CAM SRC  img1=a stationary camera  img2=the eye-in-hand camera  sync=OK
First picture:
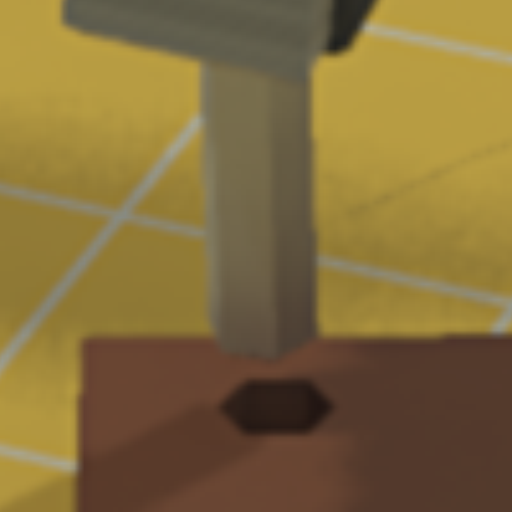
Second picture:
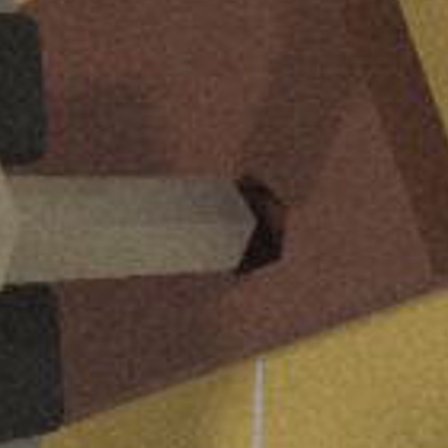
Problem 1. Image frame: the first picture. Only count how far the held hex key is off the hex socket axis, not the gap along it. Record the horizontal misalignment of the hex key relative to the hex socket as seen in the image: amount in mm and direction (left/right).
1 mm left
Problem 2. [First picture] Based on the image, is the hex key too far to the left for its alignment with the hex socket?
Yes
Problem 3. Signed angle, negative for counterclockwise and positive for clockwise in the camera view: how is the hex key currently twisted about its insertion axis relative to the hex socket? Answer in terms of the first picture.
17°
